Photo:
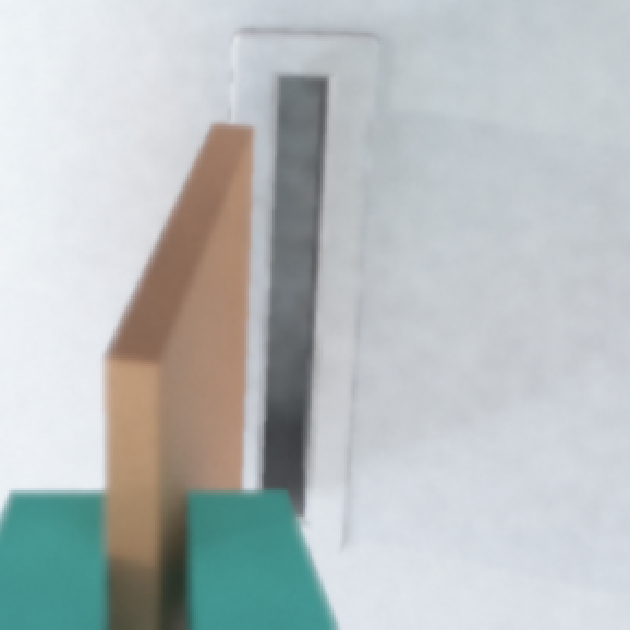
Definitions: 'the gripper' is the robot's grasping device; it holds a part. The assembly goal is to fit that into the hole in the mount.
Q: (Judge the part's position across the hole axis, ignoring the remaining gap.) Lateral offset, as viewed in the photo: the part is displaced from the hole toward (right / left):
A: Left

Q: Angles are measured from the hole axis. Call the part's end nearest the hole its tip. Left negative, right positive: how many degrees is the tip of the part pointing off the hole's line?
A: 8°

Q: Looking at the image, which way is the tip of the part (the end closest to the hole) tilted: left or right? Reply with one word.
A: right
